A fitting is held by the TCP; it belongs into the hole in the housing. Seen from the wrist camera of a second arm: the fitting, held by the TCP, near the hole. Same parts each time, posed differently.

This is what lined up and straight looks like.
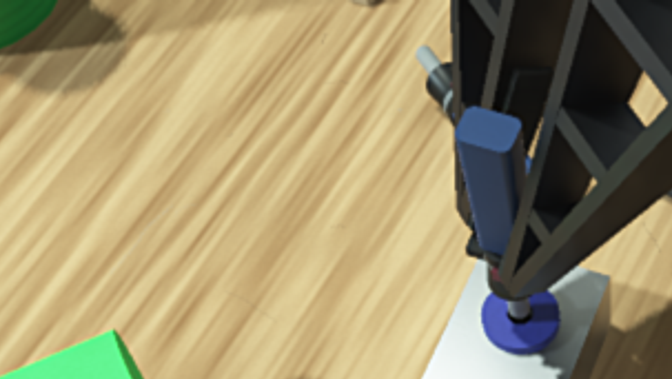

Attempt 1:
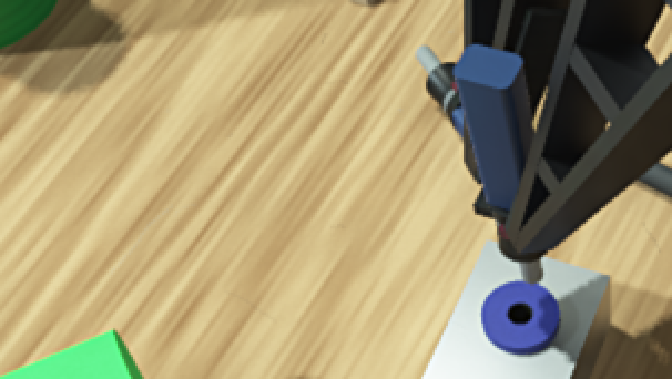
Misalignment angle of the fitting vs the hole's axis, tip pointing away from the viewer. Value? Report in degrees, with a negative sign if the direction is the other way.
-2.5
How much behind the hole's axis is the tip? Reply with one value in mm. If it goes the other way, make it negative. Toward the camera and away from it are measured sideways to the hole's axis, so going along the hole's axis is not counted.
+1.5
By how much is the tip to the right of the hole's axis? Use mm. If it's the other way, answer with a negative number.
+3.7
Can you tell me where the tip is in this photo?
(532,275)
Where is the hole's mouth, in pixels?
(520,313)

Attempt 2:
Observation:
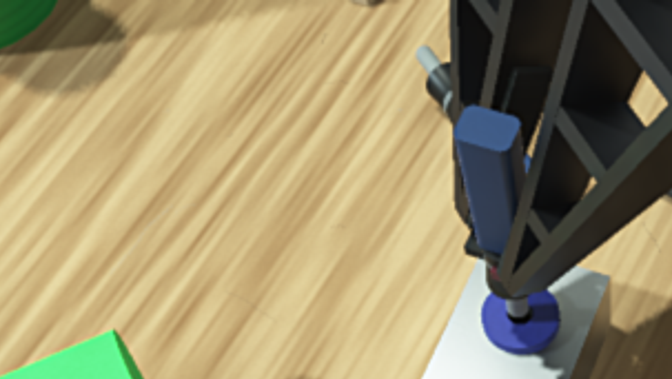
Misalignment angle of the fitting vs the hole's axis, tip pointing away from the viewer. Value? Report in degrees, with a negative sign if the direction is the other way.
+0.3
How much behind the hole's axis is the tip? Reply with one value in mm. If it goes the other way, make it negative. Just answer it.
-0.1
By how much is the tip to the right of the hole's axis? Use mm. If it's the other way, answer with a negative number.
-0.2
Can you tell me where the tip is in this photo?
(518,308)
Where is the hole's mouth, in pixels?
(520,313)

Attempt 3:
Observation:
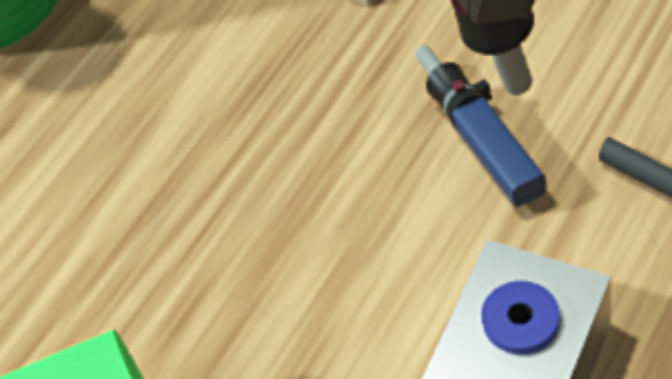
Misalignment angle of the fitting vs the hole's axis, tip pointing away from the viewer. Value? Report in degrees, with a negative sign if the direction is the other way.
+0.1
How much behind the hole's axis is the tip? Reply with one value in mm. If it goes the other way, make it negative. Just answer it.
-2.7
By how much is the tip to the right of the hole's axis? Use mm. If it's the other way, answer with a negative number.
+5.6
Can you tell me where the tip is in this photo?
(518,83)
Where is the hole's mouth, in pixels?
(520,313)

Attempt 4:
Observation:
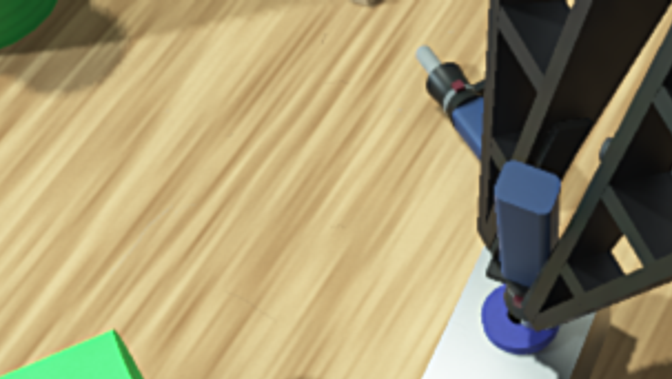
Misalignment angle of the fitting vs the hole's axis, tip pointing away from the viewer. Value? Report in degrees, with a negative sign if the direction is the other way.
+9.7
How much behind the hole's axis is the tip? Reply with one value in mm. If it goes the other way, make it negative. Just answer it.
-2.0
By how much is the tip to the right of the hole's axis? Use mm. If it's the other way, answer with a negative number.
+2.1
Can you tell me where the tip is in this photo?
(531,319)
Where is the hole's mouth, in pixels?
(520,313)
